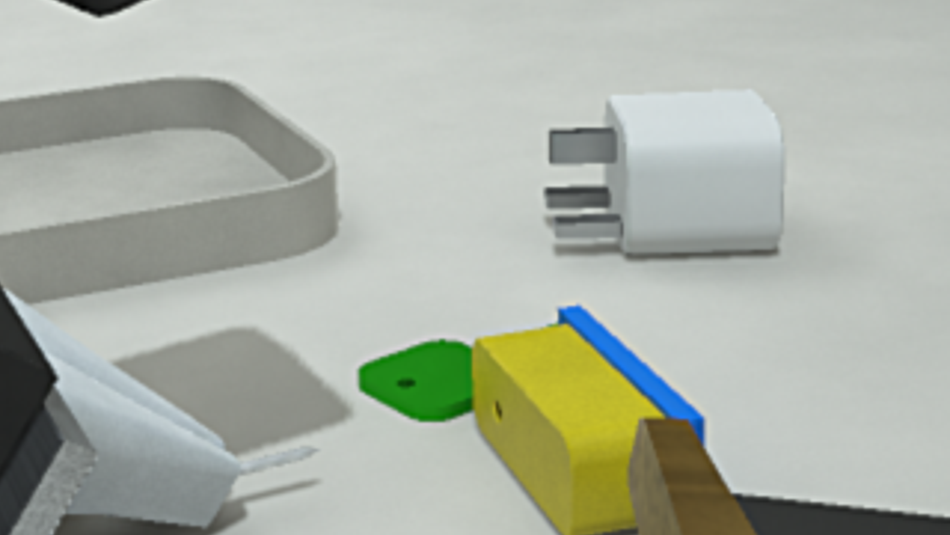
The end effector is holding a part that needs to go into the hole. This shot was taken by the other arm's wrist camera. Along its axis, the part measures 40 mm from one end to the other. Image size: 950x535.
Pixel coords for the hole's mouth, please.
(497, 411)
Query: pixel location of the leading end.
(320, 449)
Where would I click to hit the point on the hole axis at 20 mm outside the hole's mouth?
(391, 428)
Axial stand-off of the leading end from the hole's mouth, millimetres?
33.2 mm
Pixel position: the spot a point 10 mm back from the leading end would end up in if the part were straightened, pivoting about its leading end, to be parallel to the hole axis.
(265, 458)
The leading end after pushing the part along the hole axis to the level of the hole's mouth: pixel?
(496, 420)
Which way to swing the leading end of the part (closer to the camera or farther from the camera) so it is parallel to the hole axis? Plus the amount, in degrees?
Hard to tell from this view: probably between 15° closer and 14° farther. A closer look or another angle would help.
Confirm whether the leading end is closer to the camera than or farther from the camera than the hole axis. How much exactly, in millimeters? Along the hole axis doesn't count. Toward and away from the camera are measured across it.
Farther, 1.3 mm
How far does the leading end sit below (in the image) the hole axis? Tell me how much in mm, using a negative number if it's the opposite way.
1.6
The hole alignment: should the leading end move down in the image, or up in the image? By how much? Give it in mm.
Up, 1.6 mm
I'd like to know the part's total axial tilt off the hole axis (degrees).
8°
